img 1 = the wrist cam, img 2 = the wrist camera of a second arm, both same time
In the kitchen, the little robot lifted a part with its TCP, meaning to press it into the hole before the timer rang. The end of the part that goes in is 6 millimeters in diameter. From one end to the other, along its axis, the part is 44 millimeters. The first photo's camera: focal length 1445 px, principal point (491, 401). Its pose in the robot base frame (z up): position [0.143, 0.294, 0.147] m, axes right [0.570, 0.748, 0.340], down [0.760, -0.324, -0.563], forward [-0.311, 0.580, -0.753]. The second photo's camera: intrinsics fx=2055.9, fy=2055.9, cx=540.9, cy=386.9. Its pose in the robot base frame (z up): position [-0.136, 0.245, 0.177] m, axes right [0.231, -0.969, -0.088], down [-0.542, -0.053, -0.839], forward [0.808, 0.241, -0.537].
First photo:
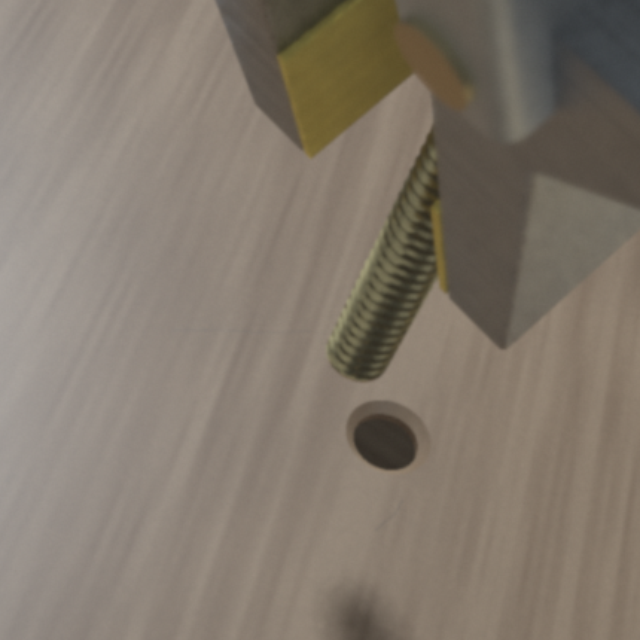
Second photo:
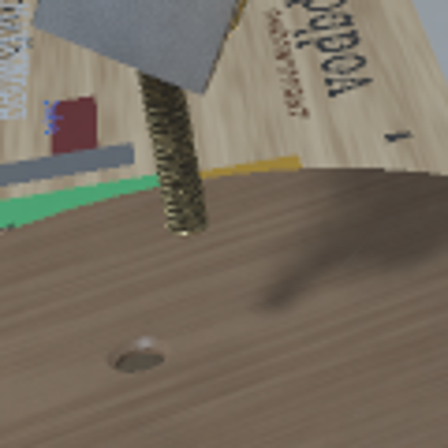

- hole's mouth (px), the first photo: (388, 436)
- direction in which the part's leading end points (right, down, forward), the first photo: [-0.36, 0.54, 0.76]
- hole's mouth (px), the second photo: (139, 355)
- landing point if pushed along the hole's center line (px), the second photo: (215, 357)
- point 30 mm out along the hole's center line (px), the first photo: (484, 254)
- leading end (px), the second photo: (188, 227)
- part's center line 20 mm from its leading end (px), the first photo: (430, 215)

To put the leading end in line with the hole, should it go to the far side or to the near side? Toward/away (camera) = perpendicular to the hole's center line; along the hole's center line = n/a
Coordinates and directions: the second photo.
far side

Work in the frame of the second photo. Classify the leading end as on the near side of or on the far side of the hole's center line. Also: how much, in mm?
near side, 5 mm

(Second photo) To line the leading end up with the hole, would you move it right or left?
left
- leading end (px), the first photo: (356, 356)
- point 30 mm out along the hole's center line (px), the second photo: (96, 168)
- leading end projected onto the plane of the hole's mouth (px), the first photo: (300, 479)

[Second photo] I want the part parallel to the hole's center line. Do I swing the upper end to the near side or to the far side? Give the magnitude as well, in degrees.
near side, 2°

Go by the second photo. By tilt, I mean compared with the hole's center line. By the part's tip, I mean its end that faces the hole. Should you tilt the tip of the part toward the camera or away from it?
away

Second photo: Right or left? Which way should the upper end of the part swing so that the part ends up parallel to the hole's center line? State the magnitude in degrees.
left, 1°
